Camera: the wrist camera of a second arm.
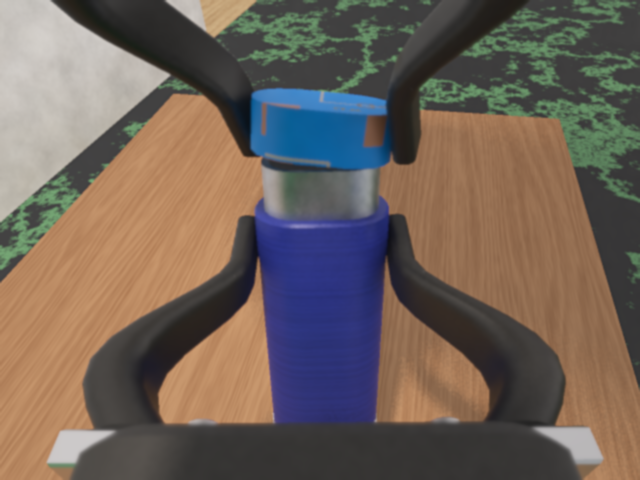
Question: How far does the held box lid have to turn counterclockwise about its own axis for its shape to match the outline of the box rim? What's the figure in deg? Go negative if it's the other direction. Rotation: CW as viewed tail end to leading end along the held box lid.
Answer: 3

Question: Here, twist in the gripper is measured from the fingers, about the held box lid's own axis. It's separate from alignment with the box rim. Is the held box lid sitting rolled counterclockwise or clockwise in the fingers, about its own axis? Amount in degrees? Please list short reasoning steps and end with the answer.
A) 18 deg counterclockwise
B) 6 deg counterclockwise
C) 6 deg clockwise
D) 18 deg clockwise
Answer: Across its leading end, its midline runs from (251, 144) to (389, 157)
Square in the fingers, that would run from (258, 139) to (388, 164)
So it's rolled about 18° counterclockwise
Answer: A

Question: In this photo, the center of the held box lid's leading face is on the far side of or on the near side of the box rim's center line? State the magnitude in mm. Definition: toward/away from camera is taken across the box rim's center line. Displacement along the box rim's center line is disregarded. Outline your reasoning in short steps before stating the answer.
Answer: Leading end at (321, 151), box rim at (320, 158)
Gap along the axis ≈ 1.9 mm
Pushed straight on, it lands at (321, 158)
Its miss has a component of 0.1 px to the far side
Scale that way ≈ 1.21 px/mm
Offset = 0.1 / 1.21 = 0.1 mm
Answer: far side, 0.1 mm

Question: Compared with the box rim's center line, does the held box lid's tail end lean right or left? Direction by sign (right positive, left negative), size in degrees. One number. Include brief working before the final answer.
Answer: Leading end at (321, 151)
10 mm back along its center line: (324, 110)
If it were straight, that would be at (320, 110)
The difference has a component of 4.3 px right
At about 4.21 px/mm, that's 4.3 / 4.21 = 1.0 mm
Its tail end leans asin(1.0 / 10) = 6° that way, so its leading end points left
Answer: 6

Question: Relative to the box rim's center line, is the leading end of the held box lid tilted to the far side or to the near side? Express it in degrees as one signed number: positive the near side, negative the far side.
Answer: 0

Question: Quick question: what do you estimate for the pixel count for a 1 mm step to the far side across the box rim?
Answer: 1.2

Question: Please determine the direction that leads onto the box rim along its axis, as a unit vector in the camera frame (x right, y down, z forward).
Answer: [0.02, 0.88, 0.47]

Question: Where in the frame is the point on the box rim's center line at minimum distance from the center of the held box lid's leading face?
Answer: (320, 151)
